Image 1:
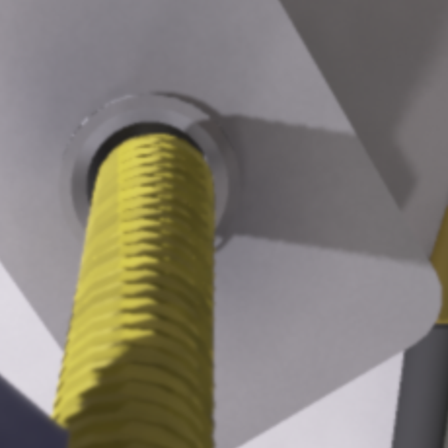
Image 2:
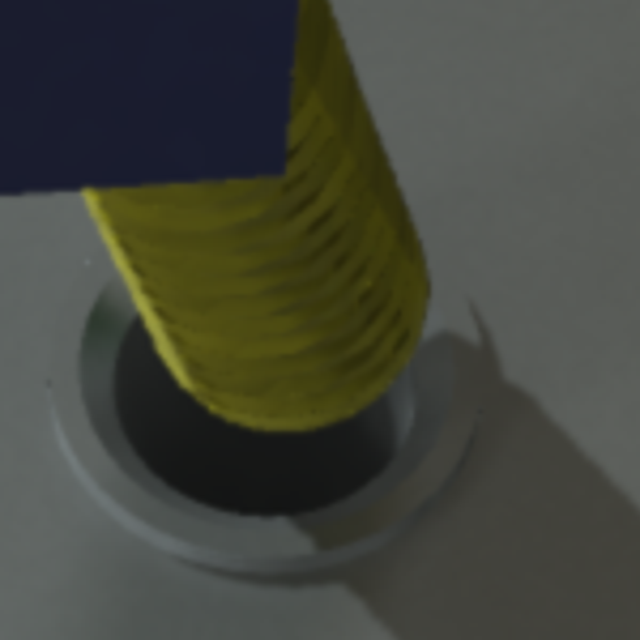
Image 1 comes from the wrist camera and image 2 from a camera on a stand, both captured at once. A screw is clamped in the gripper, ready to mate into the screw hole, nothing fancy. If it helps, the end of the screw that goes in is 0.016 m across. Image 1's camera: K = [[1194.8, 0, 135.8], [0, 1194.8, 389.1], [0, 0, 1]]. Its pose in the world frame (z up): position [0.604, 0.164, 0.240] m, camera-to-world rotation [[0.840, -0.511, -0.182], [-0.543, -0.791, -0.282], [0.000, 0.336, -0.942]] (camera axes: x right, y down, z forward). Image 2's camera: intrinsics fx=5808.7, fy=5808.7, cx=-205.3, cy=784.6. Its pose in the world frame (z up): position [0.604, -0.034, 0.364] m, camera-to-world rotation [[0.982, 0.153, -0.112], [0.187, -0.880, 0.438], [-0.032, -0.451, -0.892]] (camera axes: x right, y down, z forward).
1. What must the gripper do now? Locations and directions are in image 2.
Tilt the screw's back end 11° right and 10° away from the camera, pivoting on its leading end. Move the screw 1.4 mm left. Then push it straight in.
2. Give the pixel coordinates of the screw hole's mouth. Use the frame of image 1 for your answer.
(149, 188)
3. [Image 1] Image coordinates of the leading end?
(156, 187)
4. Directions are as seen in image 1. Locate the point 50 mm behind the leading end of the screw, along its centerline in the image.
(134, 403)
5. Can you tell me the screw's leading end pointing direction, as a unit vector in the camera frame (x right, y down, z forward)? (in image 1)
[0.06, -0.56, 0.83]
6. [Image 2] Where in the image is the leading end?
(294, 308)
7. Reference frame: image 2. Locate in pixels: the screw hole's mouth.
(266, 367)
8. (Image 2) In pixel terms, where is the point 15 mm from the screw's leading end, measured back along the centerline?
(248, 203)
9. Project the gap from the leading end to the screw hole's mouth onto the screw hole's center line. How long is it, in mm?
6.1 mm
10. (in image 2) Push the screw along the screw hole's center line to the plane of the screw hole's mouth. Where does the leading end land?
(290, 363)
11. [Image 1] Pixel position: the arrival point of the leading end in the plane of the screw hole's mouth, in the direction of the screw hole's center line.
(155, 179)
